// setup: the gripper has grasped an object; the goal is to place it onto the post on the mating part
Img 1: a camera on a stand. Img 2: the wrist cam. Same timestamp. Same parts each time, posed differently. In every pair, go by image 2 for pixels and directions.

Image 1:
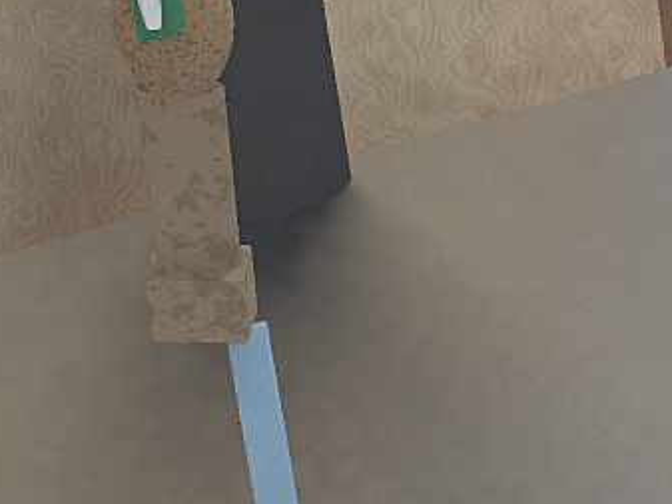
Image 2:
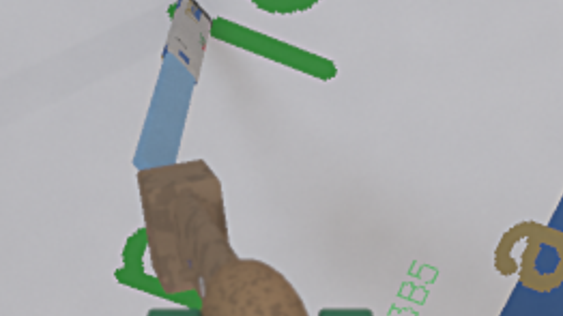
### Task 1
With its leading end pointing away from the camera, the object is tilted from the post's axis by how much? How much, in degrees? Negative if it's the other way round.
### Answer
13
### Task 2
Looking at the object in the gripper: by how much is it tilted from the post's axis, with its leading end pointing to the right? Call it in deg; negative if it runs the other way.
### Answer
-12
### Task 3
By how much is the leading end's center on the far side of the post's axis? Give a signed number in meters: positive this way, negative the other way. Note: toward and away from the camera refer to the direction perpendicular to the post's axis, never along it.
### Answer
0.0049
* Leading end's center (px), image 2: (178, 214)
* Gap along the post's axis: 0.0028 m

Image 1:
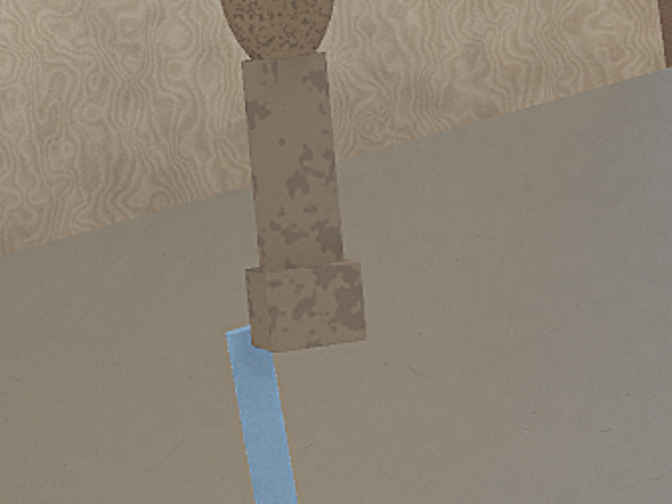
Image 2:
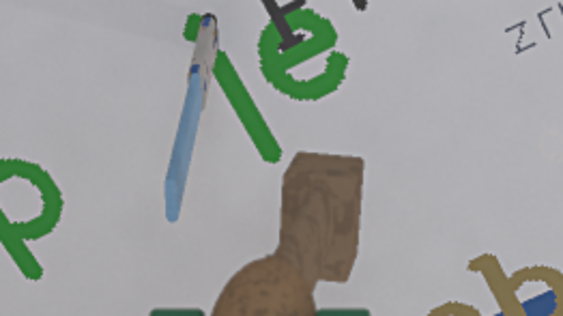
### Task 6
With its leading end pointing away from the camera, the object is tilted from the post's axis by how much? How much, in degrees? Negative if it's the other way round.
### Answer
7
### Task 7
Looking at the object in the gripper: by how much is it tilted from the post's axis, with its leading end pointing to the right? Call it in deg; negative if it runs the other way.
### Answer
9
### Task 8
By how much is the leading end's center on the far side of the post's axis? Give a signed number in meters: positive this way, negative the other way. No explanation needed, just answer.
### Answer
-0.0046
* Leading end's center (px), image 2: (327, 204)
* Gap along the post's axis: 0.0034 m

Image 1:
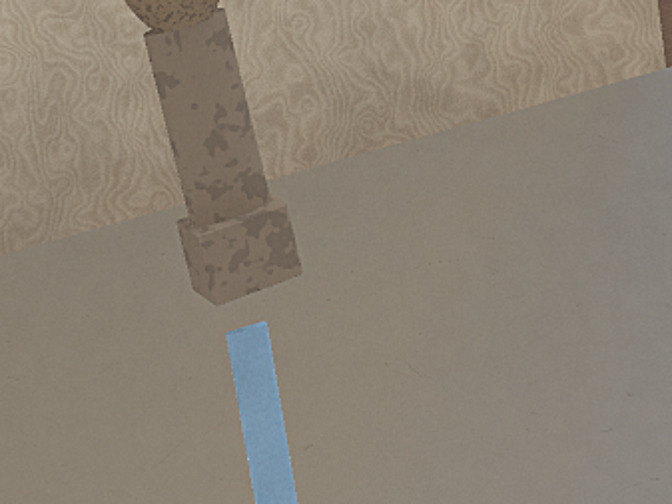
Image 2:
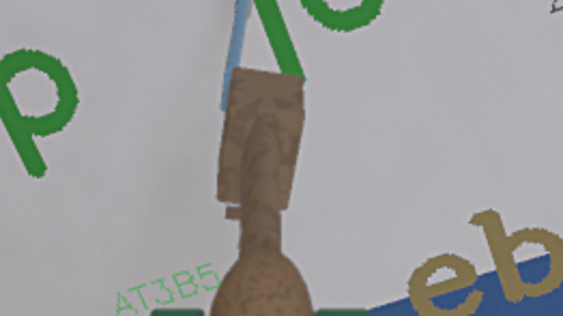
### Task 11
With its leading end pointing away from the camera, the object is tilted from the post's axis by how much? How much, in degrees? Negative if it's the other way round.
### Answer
-5
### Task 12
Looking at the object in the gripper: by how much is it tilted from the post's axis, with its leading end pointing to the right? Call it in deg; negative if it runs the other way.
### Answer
-3
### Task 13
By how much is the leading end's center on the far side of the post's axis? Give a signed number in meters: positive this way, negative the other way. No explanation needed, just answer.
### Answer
0.0003
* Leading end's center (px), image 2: (259, 119)
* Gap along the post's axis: 0.0109 m

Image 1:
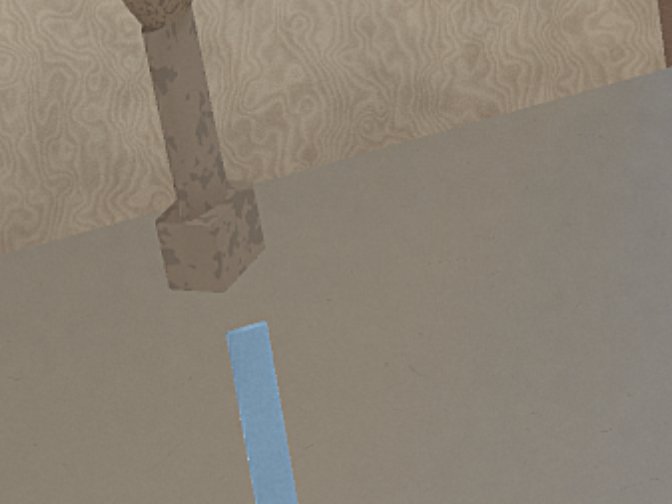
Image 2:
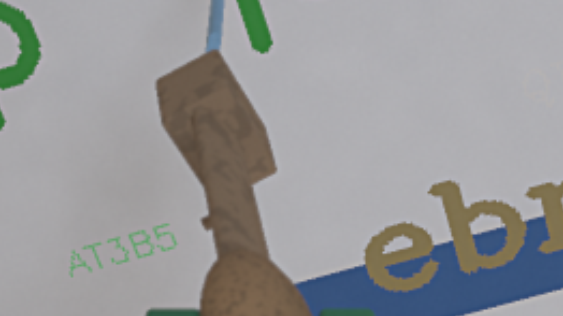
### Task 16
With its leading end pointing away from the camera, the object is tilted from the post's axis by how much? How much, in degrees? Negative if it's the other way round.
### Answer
-5
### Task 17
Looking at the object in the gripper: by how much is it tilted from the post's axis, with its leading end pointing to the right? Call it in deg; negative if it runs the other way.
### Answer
-8
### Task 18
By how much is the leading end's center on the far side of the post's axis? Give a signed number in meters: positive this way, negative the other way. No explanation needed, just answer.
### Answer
0.0040
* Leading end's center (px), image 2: (211, 105)
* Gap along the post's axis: 0.0134 m
